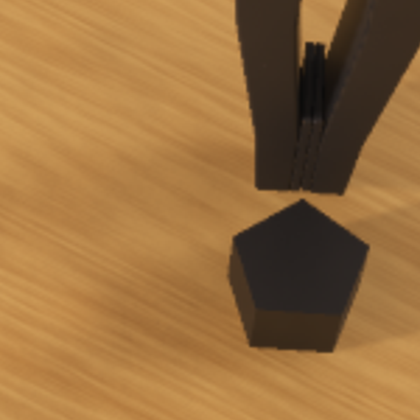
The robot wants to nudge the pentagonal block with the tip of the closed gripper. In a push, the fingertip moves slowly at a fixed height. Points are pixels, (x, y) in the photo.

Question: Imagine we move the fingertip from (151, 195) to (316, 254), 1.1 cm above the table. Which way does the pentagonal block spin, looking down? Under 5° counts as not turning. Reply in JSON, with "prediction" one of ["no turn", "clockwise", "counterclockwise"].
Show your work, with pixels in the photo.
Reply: In the photo, it goes mostly right.
The center of mass is at (296, 280).
The push's line passes above the center of mass.
Pushing right, above the center of mass, turns it clockwise.
Answer: {"prediction": "clockwise"}
